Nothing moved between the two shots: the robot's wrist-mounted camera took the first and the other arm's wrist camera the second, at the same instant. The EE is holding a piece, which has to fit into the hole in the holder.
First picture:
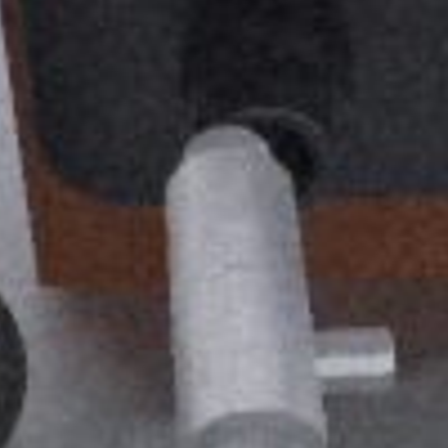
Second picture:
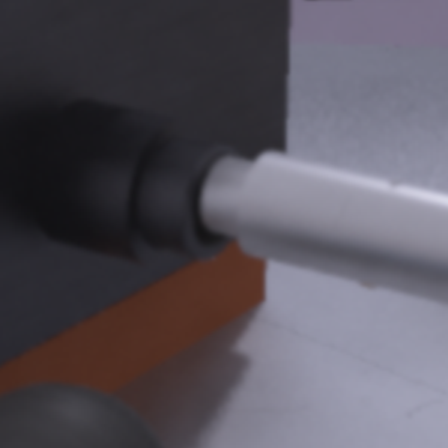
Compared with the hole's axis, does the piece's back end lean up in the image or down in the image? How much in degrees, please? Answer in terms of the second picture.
down, 0.3 degrees
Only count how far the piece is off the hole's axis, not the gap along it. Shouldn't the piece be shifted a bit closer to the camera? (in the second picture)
No
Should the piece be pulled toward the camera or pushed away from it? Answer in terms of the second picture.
pushed
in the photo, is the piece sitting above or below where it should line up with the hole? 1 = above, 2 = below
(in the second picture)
1
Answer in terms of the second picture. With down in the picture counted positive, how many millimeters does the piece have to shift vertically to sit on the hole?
1.3 mm
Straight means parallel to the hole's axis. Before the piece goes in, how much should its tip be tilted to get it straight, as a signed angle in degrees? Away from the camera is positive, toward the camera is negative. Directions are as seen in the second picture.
+4.7°
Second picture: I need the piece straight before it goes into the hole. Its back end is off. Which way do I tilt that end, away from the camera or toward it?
Toward the camera.
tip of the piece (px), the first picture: (226, 159)
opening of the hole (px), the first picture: (265, 166)
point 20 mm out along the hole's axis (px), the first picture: (265, 312)
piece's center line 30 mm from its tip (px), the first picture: (248, 401)
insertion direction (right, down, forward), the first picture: [0.01, -0.60, 0.80]
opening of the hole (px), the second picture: (216, 204)
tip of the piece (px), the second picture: (218, 193)
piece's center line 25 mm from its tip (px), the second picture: (432, 244)
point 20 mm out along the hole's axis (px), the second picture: (376, 242)
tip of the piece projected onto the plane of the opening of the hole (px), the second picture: (200, 188)
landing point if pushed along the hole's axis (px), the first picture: (226, 143)
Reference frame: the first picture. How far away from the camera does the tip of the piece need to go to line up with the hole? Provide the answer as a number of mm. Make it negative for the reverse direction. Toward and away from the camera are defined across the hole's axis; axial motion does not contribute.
2.6
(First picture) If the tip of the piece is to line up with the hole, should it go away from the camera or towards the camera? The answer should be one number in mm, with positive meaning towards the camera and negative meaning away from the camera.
-2.6
